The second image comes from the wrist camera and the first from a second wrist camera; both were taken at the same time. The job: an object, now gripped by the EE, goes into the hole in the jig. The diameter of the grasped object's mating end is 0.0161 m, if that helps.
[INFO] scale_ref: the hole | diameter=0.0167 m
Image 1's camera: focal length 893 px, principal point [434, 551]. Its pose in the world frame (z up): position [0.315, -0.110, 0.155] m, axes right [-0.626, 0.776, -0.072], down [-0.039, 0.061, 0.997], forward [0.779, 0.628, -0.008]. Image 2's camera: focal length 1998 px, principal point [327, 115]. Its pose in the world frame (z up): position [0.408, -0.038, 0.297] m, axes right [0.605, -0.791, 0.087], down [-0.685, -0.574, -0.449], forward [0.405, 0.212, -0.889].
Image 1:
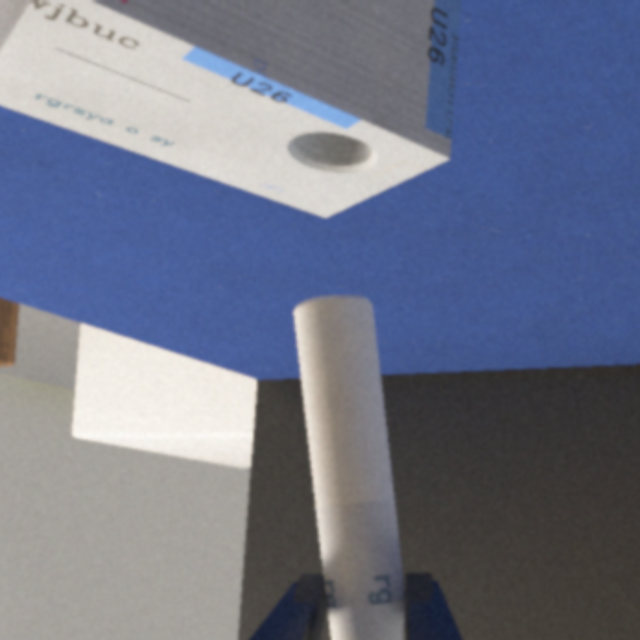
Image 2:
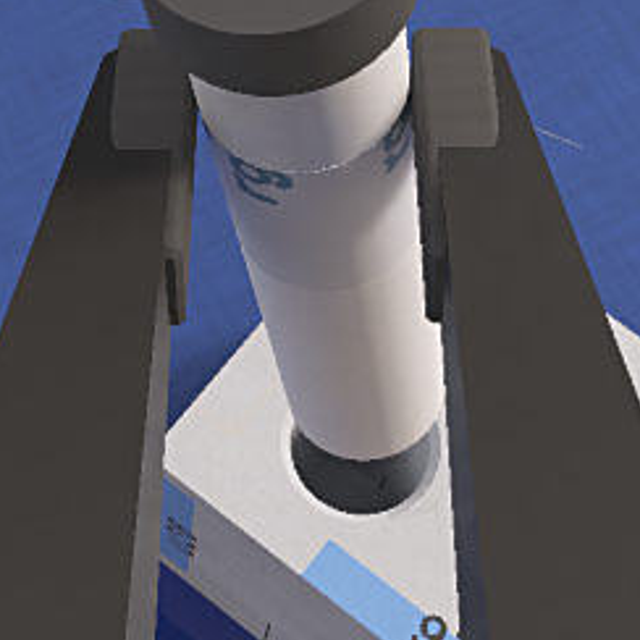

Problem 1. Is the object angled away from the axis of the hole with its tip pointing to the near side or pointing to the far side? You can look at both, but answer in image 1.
near side

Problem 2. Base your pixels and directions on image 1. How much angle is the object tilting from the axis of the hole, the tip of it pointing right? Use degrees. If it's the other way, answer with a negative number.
-11

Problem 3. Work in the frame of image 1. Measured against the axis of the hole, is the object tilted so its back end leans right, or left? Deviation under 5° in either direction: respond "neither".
right

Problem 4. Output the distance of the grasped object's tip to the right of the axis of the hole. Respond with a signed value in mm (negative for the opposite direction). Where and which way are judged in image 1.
+2.4

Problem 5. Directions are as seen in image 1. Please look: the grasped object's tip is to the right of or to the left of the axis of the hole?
right

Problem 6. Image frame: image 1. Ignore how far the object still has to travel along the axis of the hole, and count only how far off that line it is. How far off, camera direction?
4.9 mm too close to the camera.

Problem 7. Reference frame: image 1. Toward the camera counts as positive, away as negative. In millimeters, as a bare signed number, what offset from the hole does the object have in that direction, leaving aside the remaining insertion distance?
4.9
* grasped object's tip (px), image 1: [332, 303]
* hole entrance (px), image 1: [332, 153]
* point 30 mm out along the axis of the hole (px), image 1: [322, 295]
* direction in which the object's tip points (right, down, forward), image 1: [-0.11, -0.99, -0.05]
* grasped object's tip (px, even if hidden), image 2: [366, 387]
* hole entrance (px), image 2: [361, 442]
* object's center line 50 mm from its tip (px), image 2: [317, 153]
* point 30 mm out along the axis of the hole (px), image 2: [390, 355]
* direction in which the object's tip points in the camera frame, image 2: [0.09, 0.49, 0.86]
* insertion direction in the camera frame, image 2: [-0.09, 0.45, 0.89]
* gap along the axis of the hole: 32.9 mm
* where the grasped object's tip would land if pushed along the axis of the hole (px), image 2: [336, 480]
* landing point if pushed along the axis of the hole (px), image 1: [344, 144]
